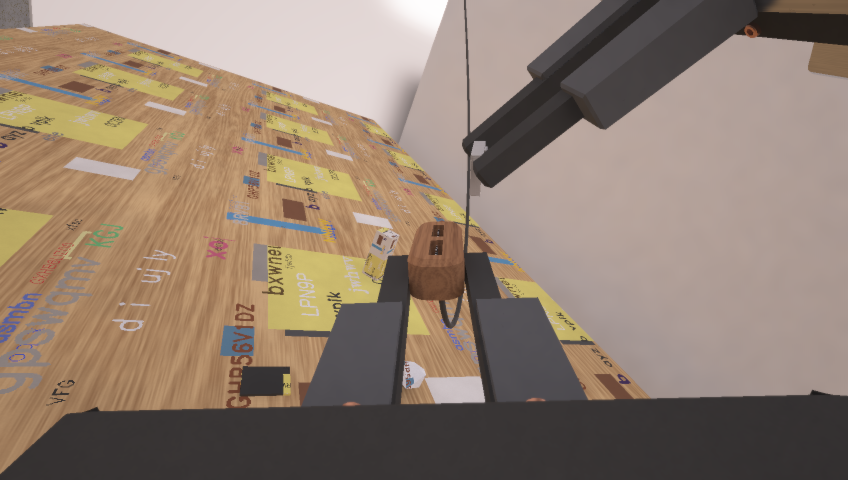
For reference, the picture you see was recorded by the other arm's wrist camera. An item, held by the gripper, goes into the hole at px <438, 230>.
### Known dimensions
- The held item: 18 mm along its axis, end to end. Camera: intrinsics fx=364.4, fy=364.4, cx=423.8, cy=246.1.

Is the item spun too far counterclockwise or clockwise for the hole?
Clockwise
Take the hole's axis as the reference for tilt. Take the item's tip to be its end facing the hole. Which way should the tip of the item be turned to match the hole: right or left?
Right
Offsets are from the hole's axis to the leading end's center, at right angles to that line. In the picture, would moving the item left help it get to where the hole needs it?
Yes
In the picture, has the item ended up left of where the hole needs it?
No
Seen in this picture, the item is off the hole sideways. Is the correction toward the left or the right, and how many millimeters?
Toward the left, 17.4 mm
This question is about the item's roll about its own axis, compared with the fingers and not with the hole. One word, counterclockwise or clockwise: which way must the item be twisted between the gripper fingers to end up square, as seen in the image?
counterclockwise
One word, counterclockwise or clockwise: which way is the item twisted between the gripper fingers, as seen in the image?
clockwise
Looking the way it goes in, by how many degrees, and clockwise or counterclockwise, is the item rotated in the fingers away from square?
It's rotated 15° clockwise away from square.
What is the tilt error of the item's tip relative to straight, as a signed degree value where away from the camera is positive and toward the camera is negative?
+14°
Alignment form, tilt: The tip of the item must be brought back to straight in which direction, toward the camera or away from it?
The tip must be brought back 14° toward the camera.
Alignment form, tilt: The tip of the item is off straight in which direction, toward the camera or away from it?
The tip is off straight by 14° away from the camera.
